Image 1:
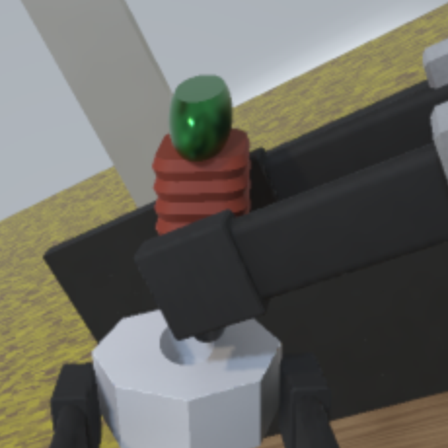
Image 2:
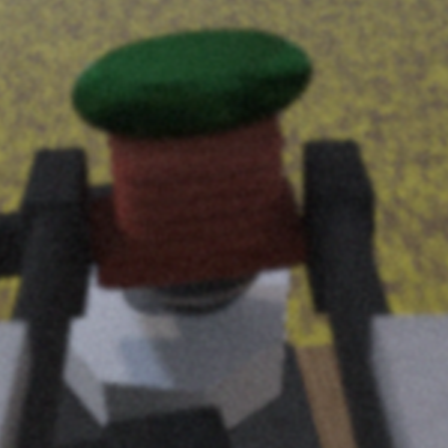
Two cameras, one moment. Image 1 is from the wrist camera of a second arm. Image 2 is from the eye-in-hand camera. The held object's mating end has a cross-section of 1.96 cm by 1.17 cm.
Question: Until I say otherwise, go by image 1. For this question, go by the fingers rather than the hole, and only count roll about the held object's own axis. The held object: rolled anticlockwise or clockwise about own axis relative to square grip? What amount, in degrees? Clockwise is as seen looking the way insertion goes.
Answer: 7° anticlockwise
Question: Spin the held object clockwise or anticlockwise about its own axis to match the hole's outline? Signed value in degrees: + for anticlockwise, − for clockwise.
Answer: 7
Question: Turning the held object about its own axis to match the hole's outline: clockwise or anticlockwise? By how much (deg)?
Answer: 7° anticlockwise
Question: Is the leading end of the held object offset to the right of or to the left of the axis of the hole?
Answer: right
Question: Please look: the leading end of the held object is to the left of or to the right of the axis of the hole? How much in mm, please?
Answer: 5 mm right
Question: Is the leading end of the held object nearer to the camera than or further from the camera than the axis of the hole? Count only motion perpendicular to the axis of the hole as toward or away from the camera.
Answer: further
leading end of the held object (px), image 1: (208, 328)
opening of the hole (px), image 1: (186, 341)
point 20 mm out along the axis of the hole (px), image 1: (182, 258)
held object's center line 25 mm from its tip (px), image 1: (204, 221)
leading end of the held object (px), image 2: (198, 297)
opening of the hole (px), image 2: (182, 284)
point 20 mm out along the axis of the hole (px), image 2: (178, 204)
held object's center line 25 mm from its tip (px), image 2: (194, 193)
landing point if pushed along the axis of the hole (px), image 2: (198, 305)
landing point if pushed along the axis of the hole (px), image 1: (208, 337)
